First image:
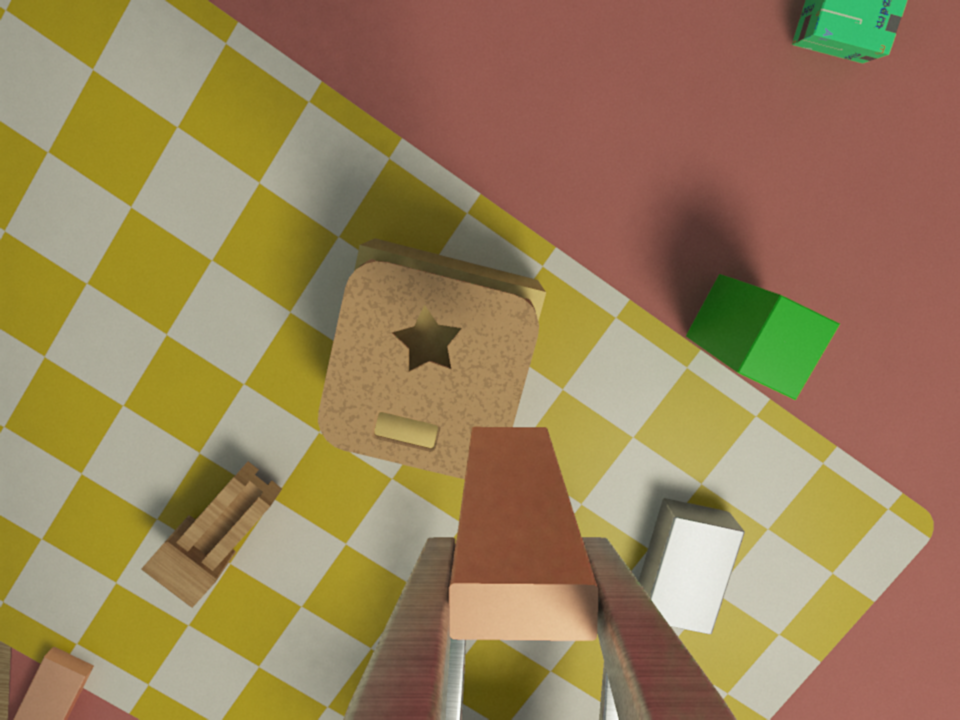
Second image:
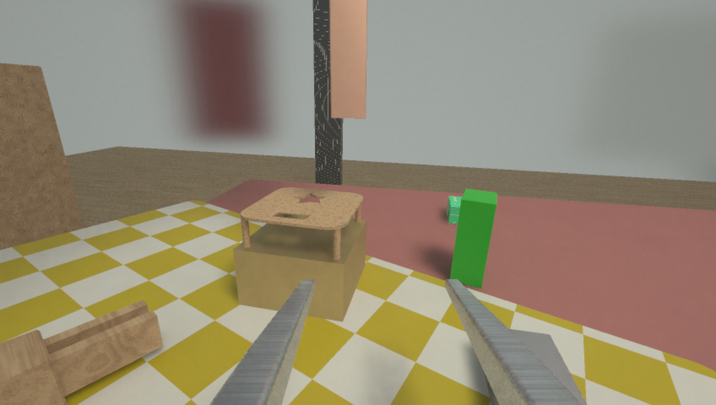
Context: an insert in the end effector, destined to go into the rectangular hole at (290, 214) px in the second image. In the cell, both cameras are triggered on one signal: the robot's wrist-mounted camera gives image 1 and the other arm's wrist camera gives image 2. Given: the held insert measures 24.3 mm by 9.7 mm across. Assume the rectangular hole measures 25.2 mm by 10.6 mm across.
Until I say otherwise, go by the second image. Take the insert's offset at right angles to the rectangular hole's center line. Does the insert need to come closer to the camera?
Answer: Yes.
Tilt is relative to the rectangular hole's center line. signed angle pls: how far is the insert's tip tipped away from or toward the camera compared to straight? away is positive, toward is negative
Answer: -5°
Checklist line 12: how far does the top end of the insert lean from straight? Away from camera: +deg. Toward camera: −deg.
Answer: 5°
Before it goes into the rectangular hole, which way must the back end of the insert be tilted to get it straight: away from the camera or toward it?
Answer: The back end must be tilted 5° toward the camera.
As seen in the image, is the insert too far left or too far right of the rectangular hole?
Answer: Too far right
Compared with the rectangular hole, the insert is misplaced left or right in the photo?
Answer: Right
